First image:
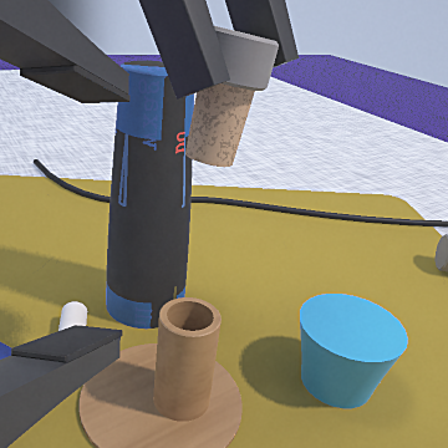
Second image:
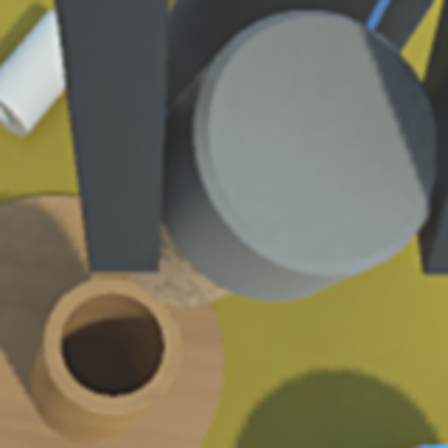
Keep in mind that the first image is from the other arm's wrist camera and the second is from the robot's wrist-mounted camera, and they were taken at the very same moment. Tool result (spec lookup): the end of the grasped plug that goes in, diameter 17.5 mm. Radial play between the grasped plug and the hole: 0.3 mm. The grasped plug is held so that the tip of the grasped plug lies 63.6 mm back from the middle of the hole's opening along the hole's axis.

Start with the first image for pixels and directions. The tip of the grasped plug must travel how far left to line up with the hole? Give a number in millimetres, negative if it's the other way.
0.7
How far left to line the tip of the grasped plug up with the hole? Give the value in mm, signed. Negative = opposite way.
0.7
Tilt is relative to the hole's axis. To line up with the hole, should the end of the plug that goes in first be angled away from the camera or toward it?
away
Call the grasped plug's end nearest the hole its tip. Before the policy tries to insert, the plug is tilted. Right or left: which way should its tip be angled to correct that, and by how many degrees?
Right, 7.4 degrees
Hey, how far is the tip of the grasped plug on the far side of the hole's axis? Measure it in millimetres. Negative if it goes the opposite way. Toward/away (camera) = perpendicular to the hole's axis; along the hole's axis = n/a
1.5
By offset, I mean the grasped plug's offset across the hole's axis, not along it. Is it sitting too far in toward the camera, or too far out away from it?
Too far out away from it
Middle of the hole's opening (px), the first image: (190, 315)
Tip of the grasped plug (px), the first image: (209, 158)
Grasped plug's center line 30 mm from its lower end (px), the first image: (231, 65)
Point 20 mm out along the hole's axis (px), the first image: (195, 271)
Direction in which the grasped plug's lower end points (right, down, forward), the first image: [-0.23, 0.90, 0.37]
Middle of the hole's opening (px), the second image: (112, 344)
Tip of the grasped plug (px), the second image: (184, 241)
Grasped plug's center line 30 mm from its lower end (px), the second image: (282, 170)
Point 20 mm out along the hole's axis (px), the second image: (127, 320)
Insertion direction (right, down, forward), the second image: [-0.09, 0.09, 0.99]
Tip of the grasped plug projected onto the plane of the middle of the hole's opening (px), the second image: (121, 342)
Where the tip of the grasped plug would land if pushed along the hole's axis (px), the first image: (192, 313)
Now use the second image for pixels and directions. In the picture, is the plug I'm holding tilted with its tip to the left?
Yes
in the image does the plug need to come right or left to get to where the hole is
left
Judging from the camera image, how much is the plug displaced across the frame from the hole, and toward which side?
1.6 mm toward the right
